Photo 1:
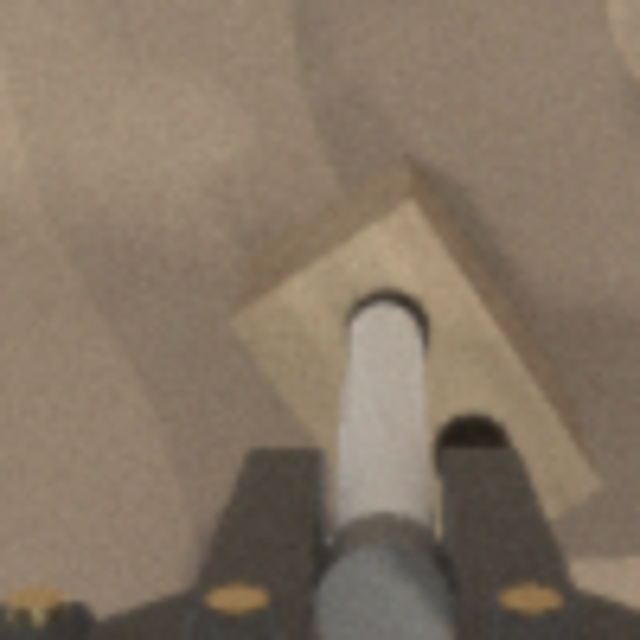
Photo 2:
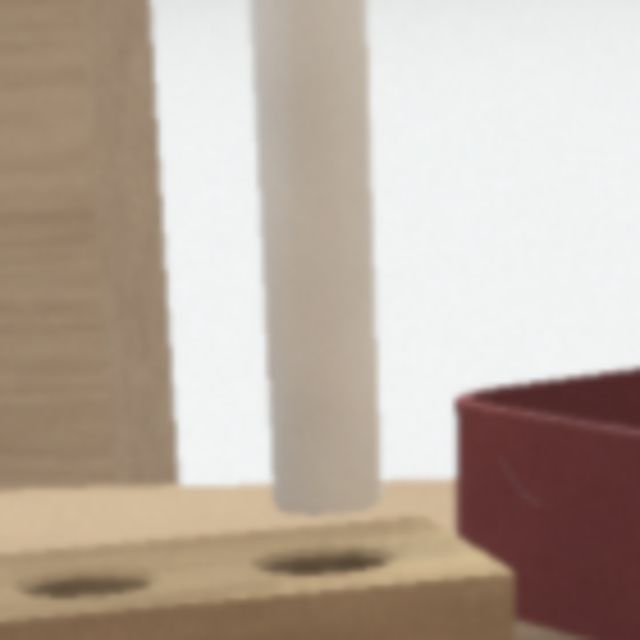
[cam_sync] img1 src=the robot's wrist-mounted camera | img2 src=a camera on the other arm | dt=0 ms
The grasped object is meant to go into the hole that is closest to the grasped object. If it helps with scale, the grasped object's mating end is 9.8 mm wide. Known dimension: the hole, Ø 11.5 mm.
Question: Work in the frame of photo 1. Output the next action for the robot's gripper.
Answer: Shift the grasped object 1 mm to the right. Then slide it straight in.
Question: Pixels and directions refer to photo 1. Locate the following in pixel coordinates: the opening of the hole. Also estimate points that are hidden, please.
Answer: (388, 331)
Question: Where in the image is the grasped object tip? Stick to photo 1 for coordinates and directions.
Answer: (384, 337)
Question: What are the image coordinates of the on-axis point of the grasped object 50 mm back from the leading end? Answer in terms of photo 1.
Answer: (384, 451)
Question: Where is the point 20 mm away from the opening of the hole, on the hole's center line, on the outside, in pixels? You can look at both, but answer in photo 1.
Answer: (388, 370)
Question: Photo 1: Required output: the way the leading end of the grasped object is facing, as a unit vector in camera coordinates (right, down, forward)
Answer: [0.00, -0.34, 0.94]
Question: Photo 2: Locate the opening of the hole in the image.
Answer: (324, 560)
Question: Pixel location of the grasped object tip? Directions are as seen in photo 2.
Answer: (327, 506)
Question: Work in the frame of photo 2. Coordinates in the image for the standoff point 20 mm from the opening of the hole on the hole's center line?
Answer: (314, 325)
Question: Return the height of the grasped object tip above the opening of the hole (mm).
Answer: 5 mm
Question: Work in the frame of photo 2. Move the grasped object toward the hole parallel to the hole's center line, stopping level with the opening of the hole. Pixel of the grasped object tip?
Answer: (329, 559)
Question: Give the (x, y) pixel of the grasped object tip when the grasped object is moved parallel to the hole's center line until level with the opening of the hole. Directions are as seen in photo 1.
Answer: (384, 329)
